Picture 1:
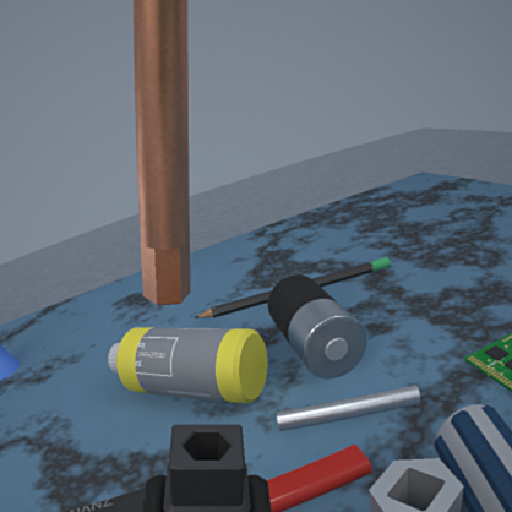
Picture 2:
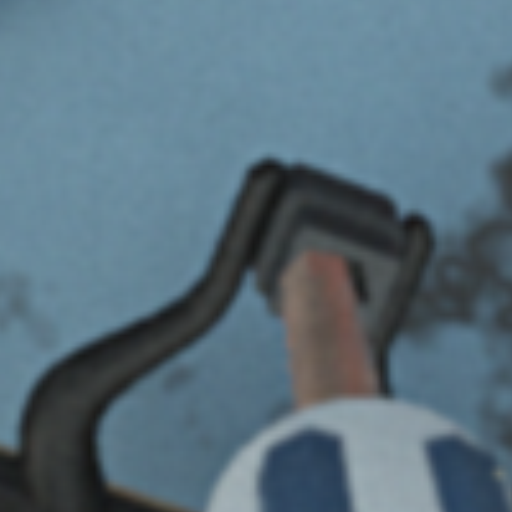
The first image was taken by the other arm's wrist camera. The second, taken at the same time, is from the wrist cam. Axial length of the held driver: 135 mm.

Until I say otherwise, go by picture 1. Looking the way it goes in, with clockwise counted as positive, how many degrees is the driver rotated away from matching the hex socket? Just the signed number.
-10
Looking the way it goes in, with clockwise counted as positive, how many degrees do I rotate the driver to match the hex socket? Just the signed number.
+10
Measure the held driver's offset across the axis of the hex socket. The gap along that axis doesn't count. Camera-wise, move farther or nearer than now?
Nearer
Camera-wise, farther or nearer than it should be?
Farther
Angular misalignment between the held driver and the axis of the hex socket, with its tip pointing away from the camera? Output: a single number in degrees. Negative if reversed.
0
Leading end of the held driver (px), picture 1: (167, 296)
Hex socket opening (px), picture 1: (207, 444)
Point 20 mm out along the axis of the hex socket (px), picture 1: (207, 353)
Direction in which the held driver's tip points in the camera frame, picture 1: [0.00, 0.90, 0.43]
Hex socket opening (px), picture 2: (335, 287)
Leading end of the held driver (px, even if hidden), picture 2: (317, 281)
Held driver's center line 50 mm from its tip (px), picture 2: (347, 459)
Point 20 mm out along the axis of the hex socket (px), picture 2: (345, 342)
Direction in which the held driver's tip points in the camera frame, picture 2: [-0.10, -0.29, 0.95]
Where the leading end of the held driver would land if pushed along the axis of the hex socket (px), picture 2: (306, 214)
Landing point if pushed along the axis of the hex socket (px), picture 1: (172, 419)
